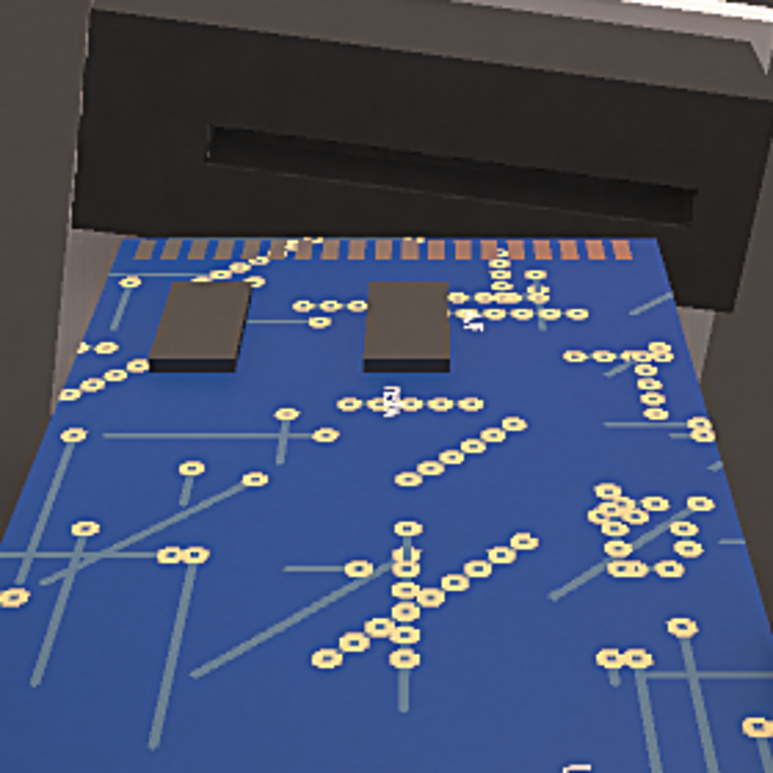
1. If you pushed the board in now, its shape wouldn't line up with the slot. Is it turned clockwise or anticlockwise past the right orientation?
It's turned anticlockwise past it.
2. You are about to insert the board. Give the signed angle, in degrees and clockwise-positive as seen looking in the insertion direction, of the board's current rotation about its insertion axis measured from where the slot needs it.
-8°
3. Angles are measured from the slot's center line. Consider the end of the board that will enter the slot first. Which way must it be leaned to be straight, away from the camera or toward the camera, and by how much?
Toward the camera, 3°
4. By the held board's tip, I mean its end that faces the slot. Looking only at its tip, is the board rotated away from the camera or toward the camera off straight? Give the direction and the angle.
Away from the camera, 3°
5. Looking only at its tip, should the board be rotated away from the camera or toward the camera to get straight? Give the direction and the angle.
Toward the camera, 3°
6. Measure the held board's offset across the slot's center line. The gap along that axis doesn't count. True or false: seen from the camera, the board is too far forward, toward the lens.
True
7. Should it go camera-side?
No.
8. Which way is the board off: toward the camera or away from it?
Toward the camera, 2.8 mm.
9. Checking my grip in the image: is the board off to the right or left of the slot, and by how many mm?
Left, 5.1 mm
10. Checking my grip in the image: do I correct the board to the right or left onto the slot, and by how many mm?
Right, 5.1 mm
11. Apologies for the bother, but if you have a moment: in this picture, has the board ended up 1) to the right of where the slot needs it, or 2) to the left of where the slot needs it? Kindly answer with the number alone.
2
